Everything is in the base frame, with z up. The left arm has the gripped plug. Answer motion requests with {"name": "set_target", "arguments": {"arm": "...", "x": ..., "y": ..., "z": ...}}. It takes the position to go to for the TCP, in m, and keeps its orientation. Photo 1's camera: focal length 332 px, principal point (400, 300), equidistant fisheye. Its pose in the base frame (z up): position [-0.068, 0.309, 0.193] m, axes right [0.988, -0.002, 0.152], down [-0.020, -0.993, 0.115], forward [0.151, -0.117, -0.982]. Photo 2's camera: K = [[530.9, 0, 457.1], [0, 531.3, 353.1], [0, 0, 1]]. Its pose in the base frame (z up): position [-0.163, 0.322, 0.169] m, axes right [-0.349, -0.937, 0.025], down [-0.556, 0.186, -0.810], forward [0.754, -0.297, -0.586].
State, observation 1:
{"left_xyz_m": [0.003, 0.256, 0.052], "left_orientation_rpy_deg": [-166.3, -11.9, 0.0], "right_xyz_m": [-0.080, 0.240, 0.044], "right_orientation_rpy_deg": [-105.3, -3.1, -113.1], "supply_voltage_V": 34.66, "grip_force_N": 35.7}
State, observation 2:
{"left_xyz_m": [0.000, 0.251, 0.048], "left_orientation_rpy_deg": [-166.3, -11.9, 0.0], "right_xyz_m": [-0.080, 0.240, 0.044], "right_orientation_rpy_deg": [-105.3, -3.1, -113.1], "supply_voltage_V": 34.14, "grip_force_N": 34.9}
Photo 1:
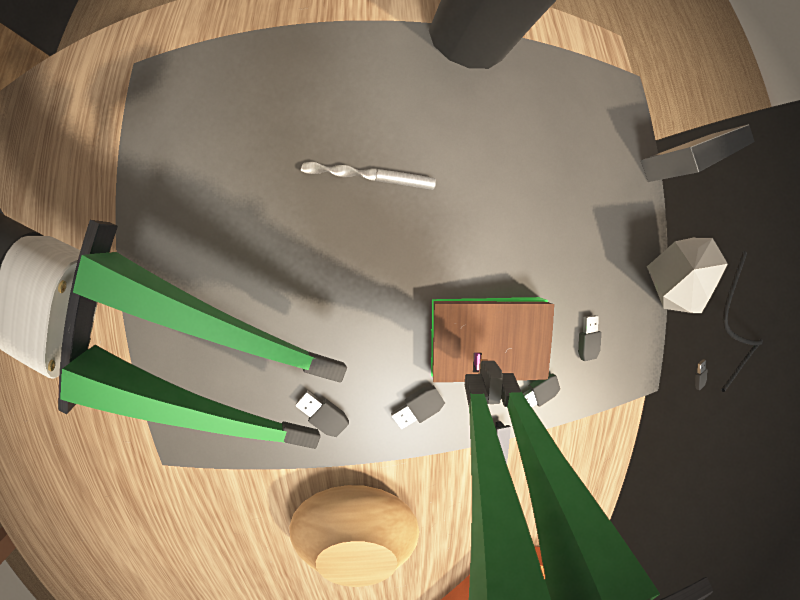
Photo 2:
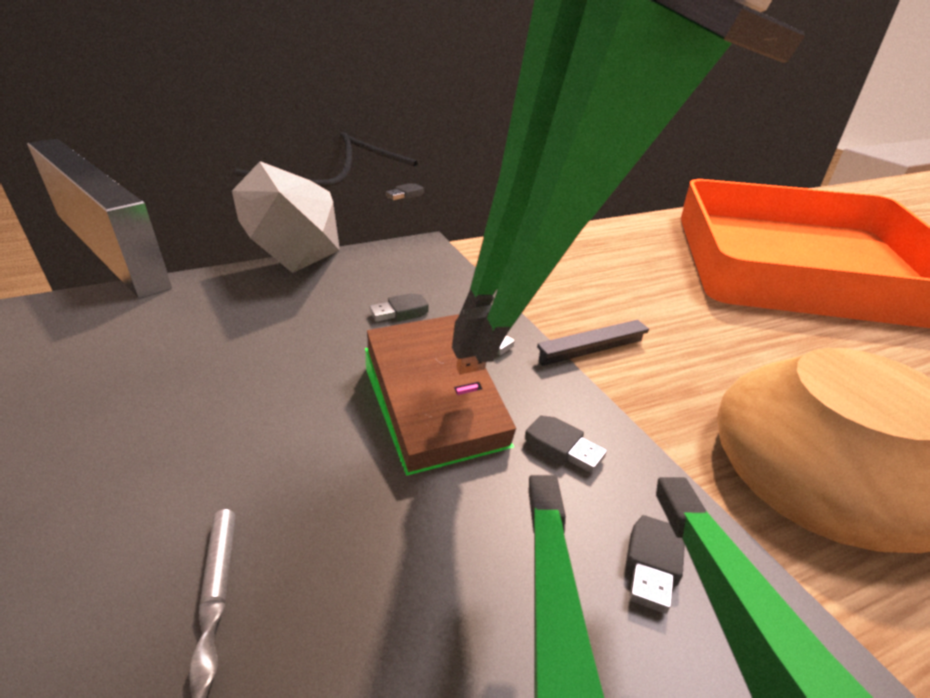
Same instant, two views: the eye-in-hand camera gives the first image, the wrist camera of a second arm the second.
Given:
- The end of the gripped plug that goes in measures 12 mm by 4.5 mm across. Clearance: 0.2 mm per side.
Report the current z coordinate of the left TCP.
0.048 m

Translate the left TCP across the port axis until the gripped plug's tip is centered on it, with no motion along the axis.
{"name": "set_target", "arguments": {"arm": "left", "x": -0.001, "y": 0.251, "z": 0.048}}
